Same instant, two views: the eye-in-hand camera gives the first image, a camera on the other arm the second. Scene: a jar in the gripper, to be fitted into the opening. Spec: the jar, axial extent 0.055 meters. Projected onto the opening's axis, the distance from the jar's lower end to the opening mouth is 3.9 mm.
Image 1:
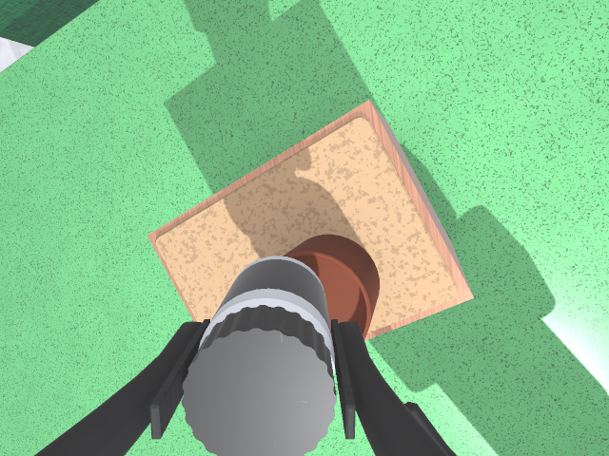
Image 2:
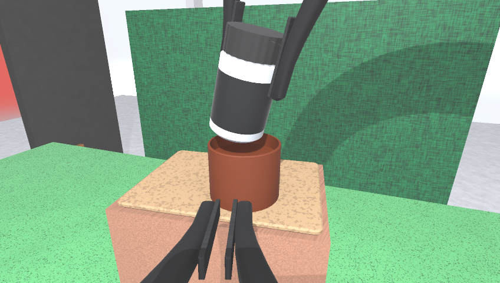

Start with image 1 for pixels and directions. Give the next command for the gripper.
Swing the jar's back end 16° to the left, pivoting on its leading end. Shift the jar 0.0100 m to the right and 0.0037 m toward the bottom of the picture. Then push it straight in.
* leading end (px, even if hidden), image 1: (278, 300)
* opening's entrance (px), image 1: (310, 309)
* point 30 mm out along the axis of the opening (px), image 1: (280, 351)
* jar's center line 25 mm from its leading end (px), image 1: (271, 333)
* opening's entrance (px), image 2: (244, 142)
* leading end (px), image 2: (236, 130)
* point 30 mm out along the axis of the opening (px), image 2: (244, 86)
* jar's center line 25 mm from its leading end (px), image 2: (244, 89)
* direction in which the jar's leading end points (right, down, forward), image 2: [-0.21, 0.85, 0.49]
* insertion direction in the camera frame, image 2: [-0.01, 0.94, 0.33]
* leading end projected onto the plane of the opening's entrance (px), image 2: (236, 136)
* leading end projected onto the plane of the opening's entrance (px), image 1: (282, 296)
